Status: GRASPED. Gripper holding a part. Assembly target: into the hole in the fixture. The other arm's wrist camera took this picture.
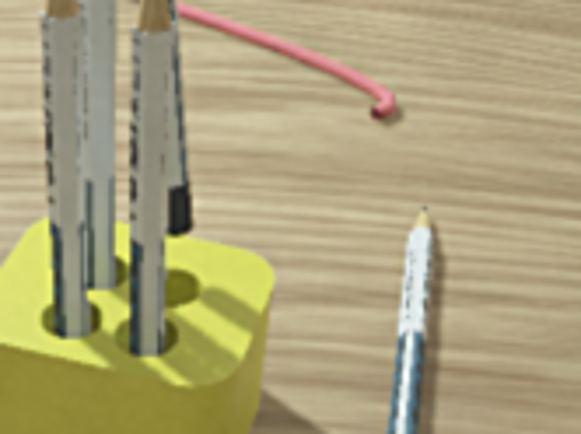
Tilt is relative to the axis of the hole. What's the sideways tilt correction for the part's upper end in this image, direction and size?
Right, 6°
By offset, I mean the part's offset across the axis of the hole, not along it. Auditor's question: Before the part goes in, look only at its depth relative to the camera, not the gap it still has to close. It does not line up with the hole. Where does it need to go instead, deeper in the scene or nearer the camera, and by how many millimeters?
Nearer the camera, 6 mm
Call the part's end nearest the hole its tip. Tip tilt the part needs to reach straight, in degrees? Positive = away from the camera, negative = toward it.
+9°
